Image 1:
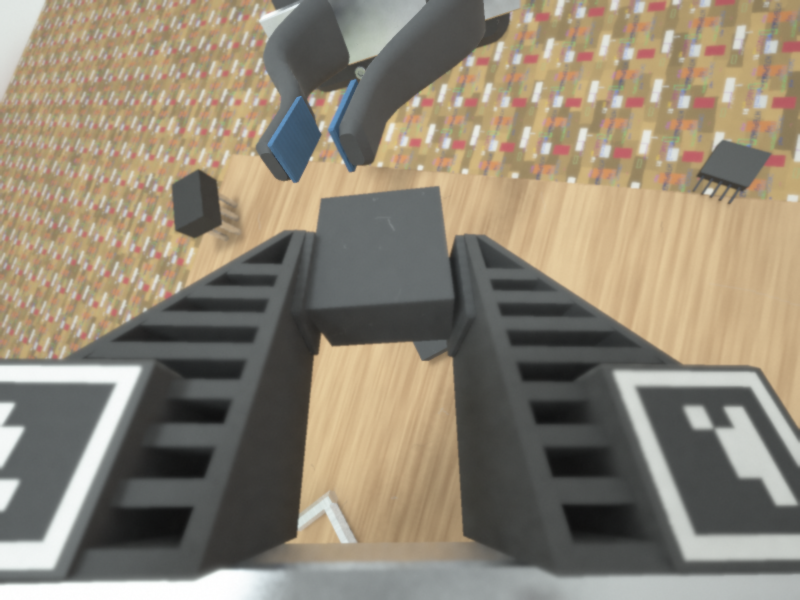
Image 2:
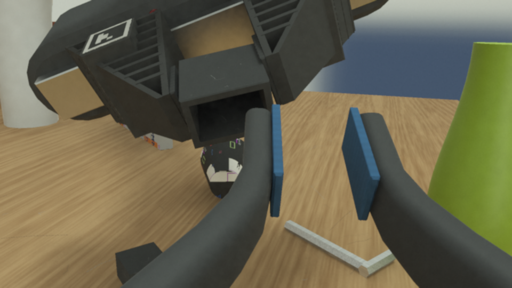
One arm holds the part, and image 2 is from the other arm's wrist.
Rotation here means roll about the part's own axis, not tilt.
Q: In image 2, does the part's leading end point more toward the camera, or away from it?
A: toward

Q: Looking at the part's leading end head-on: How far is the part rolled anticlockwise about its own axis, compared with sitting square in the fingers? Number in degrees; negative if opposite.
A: -9

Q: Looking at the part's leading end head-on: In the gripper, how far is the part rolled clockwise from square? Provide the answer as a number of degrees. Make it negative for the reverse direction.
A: 9
